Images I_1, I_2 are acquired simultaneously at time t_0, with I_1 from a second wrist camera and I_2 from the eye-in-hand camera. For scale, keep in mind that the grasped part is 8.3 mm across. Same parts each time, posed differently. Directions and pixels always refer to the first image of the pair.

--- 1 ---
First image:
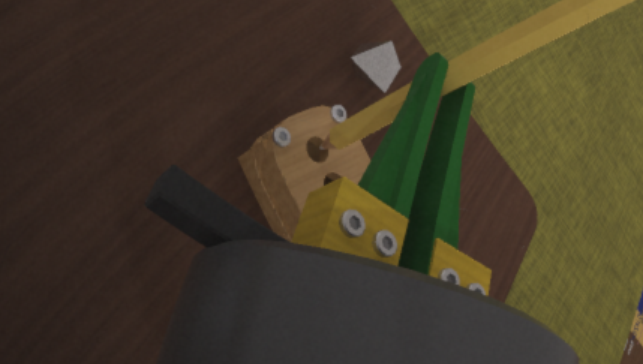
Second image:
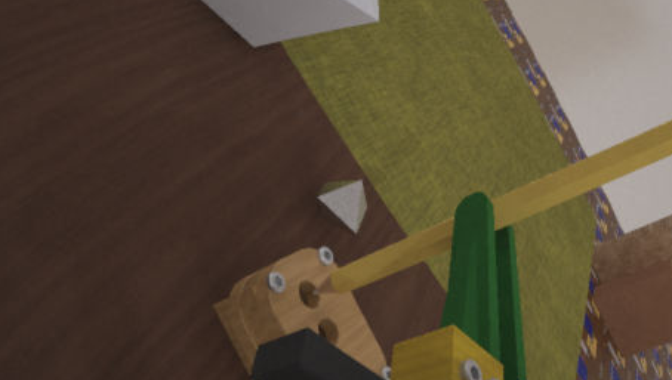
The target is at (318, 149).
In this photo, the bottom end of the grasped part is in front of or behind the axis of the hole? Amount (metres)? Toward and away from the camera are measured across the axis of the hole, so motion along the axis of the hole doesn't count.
0.0000 m

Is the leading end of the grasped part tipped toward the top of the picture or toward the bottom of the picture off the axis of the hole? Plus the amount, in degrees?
0°

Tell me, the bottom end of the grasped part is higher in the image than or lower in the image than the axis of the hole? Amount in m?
0.0000 m

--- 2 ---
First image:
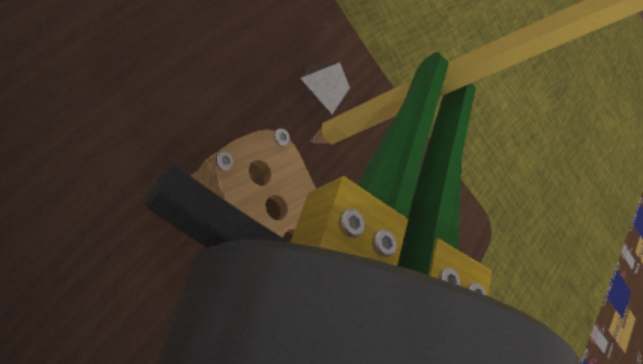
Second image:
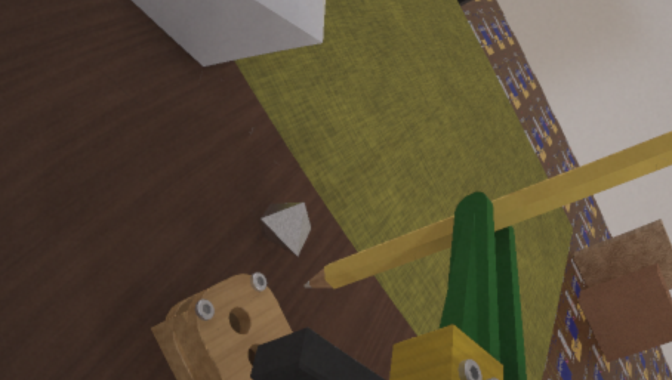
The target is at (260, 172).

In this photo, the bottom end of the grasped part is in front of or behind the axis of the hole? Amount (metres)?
Behind, 0.0097 m

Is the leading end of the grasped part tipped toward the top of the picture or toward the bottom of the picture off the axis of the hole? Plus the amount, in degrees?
Up, 2°

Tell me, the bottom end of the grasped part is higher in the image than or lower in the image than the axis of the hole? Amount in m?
Higher, 0.0009 m
